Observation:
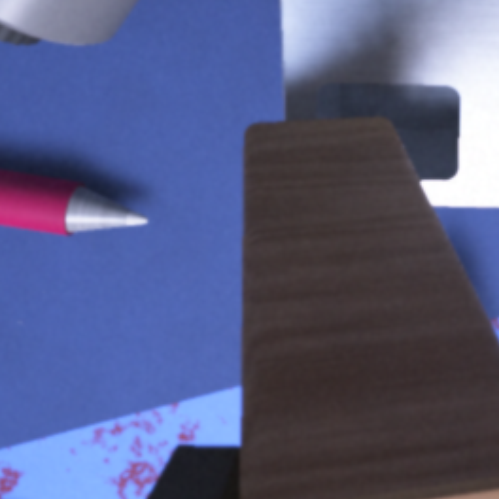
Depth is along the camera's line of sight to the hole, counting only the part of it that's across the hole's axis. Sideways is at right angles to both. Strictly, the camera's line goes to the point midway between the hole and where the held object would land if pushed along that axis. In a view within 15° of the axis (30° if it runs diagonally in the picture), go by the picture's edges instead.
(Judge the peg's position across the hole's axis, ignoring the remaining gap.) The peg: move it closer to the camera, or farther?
Closer
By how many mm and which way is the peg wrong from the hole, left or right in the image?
13.7 mm left
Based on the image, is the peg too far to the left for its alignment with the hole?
Yes
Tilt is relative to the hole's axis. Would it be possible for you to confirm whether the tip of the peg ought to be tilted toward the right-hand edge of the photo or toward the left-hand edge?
It ought to be tilted toward the right-hand edge.
